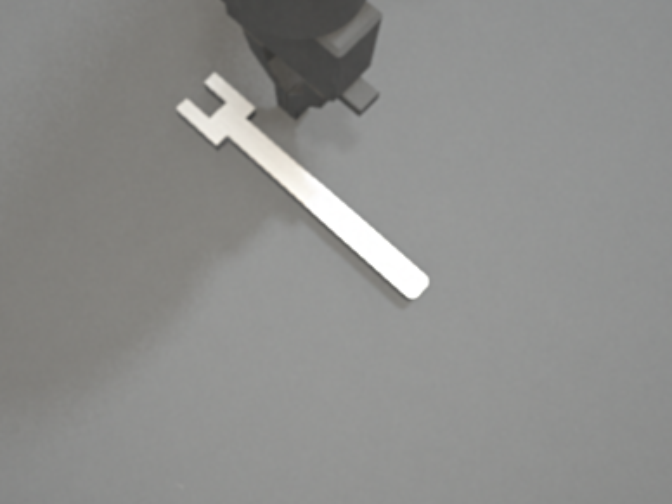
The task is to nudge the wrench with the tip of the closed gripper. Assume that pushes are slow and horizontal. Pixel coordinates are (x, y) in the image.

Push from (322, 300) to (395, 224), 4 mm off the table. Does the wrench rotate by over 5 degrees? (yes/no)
yes
